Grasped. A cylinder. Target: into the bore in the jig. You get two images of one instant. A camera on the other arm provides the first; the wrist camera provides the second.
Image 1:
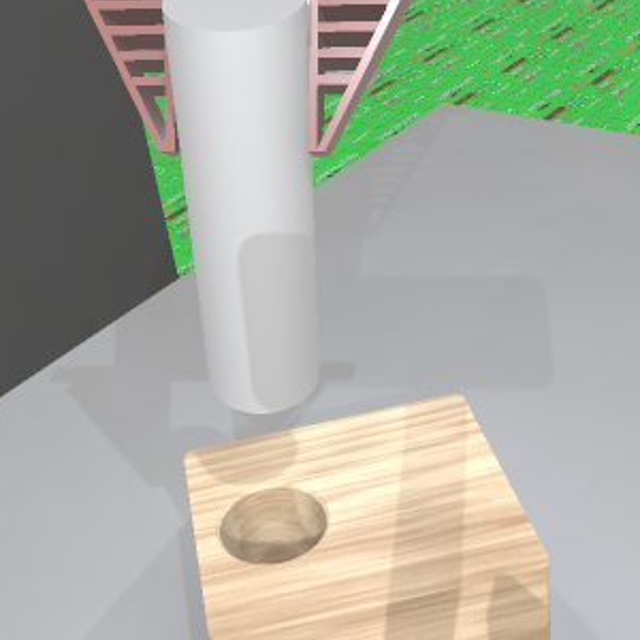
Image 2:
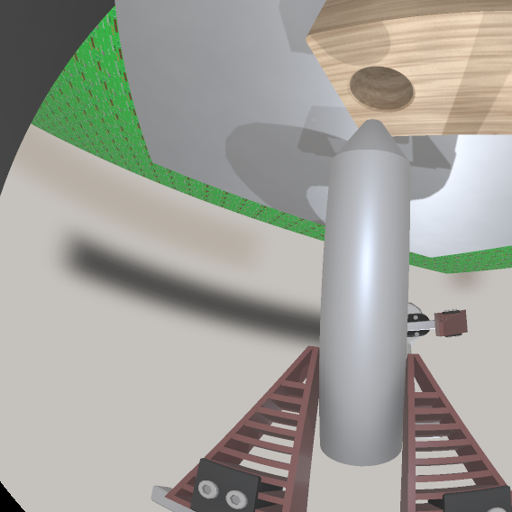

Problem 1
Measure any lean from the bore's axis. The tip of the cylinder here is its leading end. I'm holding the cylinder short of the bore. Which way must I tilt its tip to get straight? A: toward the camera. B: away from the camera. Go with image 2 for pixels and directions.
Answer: B

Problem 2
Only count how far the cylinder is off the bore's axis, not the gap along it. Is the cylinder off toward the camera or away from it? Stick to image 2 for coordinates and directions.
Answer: toward

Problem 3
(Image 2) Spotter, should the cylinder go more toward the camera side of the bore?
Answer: No

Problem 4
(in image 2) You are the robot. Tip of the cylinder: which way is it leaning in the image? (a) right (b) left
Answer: b
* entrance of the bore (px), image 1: (272, 521)
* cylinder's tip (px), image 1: (267, 420)
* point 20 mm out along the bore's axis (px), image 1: (261, 466)
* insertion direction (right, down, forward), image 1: [0.15, 0.83, 0.54]
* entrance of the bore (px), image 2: (380, 91)
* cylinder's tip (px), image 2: (373, 123)
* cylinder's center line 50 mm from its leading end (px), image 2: (366, 260)
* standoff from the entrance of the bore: 26.5 mm
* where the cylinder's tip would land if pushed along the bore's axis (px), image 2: (383, 74)
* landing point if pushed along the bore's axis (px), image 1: (282, 493)

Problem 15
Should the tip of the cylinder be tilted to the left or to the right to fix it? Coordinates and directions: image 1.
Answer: The tip should be tilted to the right.
